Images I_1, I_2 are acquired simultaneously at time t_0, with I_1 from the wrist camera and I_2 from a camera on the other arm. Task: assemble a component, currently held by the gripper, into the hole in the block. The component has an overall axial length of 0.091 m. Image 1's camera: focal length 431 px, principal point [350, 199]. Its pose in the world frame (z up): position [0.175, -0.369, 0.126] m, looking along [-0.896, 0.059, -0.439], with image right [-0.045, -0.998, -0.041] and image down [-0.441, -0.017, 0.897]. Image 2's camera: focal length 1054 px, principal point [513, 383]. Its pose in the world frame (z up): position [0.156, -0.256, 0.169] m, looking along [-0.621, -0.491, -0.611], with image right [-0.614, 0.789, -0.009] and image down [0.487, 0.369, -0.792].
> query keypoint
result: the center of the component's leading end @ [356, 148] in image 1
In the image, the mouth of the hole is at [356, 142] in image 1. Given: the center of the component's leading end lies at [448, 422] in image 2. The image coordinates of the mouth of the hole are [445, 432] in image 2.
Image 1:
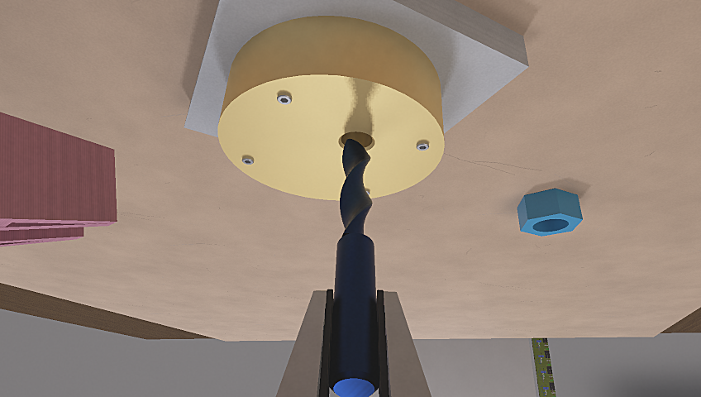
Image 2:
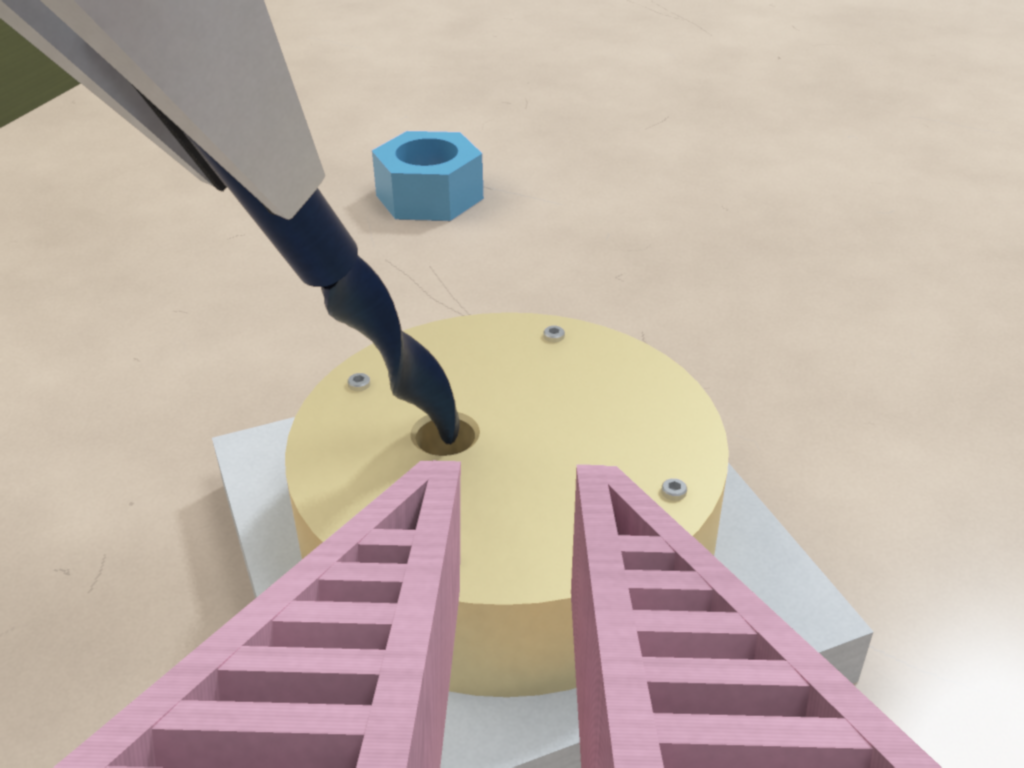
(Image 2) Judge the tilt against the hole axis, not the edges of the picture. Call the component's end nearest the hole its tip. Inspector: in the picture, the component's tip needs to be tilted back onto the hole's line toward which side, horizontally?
Left

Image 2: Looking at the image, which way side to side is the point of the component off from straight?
Right

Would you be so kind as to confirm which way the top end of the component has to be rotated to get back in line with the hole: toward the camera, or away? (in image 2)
Away

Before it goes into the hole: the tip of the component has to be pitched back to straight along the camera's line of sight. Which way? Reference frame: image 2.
Toward the lens

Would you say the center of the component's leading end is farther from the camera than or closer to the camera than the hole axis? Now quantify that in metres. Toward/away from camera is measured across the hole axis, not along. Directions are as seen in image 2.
0.0008 m farther
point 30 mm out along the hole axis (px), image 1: [353, 218]
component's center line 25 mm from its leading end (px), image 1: [356, 189]
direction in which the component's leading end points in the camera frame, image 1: [0.02, -0.61, 0.79]
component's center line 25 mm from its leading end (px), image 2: [395, 351]
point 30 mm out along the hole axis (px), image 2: [436, 300]
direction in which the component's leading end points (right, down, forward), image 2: [0.31, 0.51, 0.80]
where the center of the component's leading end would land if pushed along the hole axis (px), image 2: [448, 429]
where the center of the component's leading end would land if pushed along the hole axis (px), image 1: [356, 144]

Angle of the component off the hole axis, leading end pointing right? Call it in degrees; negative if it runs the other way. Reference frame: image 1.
-1
